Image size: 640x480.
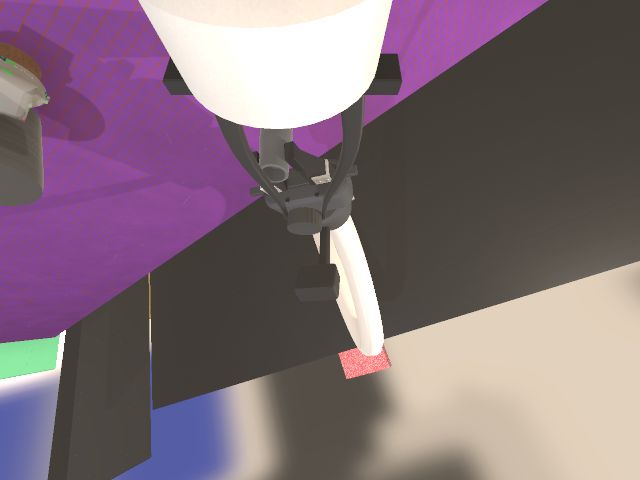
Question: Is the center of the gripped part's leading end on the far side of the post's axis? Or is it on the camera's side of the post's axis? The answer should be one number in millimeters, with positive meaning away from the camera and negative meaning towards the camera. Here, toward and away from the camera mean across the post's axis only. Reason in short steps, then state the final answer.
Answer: Leading end at (304, 215), post at (273, 174)
Gap along the axis ≈ 24.3 mm
Pushed straight on, it lands at (305, 191)
Its miss has a component of 14.0 px away from the camera
Scale that way ≈ 0.64 px/mm
Offset = 14.0 / 0.64 = 21.9 mm
=> 21.9
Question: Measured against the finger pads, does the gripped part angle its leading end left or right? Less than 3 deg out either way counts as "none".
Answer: none
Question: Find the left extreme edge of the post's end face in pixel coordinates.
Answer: (258, 173)
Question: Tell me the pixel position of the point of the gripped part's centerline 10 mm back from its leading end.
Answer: (304, 225)
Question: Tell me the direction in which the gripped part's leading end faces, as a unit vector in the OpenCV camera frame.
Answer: [0.00, -0.94, 0.33]
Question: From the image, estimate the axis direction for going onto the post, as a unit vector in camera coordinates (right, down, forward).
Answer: [0.00, -0.94, 0.33]
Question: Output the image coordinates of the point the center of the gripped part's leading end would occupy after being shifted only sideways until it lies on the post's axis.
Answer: (271, 200)
